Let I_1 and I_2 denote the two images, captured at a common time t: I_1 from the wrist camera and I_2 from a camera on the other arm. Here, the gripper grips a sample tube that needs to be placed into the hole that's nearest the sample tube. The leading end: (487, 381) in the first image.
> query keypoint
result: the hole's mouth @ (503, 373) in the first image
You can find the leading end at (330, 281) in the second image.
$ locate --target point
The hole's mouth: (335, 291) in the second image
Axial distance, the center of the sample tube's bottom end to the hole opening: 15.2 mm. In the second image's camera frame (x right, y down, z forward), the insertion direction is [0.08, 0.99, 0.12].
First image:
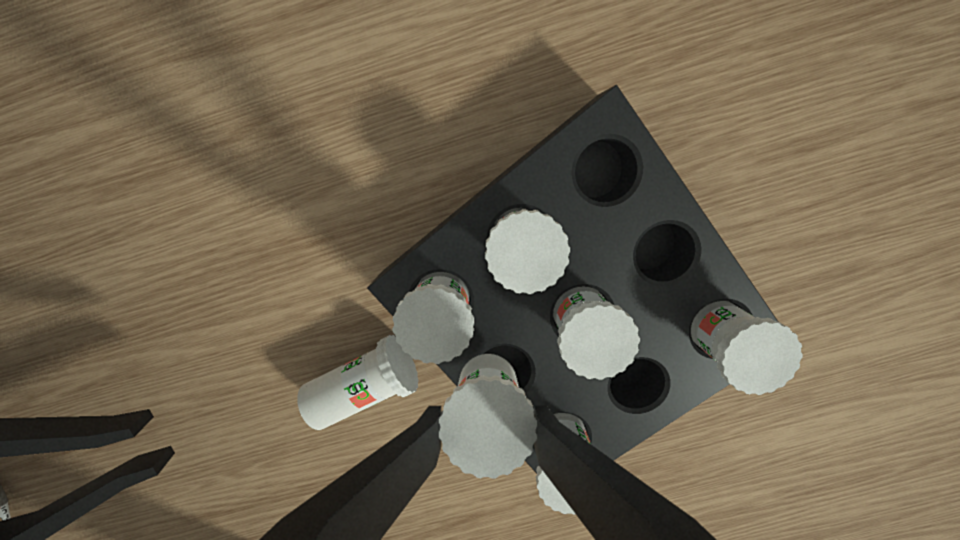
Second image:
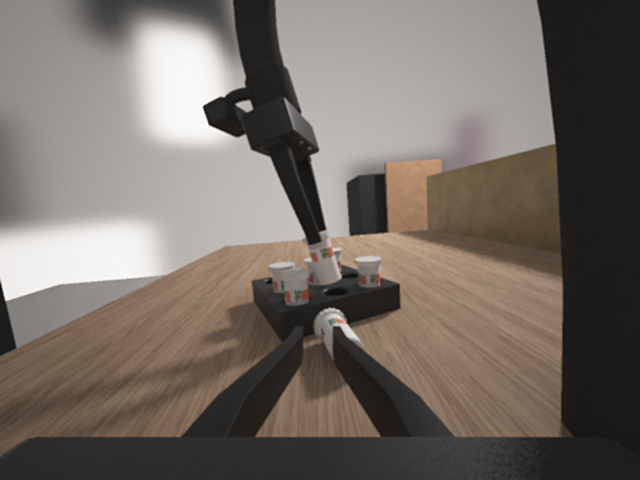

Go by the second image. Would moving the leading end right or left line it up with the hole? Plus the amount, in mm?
Right, 5.1 mm
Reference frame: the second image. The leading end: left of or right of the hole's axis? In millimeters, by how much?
Left, 5.1 mm
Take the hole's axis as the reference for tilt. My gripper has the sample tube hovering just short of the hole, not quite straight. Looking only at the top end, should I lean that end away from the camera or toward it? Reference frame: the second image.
Toward the camera.
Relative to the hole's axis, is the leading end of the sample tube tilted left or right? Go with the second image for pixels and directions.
Right
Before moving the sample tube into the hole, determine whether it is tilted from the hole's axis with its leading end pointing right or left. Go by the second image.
Right
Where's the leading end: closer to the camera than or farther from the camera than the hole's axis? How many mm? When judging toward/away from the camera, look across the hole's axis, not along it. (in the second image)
Closer, 7.5 mm
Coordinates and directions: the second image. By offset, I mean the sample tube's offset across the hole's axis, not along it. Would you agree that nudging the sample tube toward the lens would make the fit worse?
Yes
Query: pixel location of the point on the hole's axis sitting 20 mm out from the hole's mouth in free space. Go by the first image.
(505, 393)
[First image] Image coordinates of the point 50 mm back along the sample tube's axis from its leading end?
(487, 419)
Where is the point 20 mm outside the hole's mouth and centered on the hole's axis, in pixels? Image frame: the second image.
(334, 275)
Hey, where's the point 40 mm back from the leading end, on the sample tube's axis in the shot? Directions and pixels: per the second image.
(320, 249)
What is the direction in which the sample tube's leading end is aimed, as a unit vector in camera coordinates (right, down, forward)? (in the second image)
[0.31, 0.95, 0.07]
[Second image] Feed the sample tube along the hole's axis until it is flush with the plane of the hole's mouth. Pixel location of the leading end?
(331, 293)
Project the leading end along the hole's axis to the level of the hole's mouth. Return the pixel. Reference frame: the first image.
(487, 367)
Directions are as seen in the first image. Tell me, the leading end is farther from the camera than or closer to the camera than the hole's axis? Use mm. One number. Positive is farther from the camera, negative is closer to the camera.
-3.9
